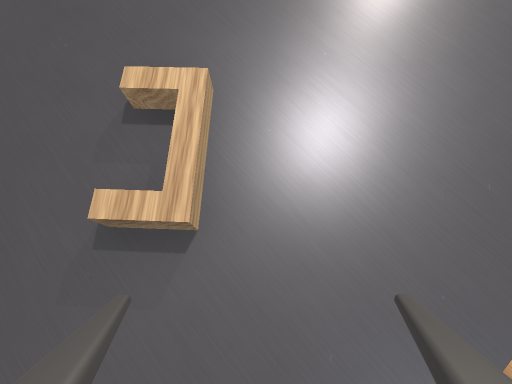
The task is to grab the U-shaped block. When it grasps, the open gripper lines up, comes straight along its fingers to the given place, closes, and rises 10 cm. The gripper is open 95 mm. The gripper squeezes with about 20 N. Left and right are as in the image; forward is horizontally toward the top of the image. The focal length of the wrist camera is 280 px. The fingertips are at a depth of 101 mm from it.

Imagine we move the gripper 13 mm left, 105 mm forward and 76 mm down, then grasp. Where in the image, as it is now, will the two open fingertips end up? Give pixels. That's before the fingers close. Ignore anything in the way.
(178, 144) and (307, 142)

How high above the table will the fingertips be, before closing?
16 mm

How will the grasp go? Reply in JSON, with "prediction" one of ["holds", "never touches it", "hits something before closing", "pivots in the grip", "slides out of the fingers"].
{"prediction": "hits something before closing"}
